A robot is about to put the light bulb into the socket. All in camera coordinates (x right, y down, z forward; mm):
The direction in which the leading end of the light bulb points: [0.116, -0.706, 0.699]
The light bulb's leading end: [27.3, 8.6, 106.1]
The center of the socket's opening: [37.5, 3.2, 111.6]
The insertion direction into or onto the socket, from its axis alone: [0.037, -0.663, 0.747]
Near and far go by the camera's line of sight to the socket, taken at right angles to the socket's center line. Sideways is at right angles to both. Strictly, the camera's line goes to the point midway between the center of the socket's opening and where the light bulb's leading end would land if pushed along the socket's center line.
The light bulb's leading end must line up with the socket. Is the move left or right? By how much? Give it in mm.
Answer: right, 9.3 mm
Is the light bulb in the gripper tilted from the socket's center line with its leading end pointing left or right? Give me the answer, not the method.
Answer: right
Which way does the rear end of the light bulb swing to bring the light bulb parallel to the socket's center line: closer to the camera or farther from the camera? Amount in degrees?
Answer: closer, 2 degrees
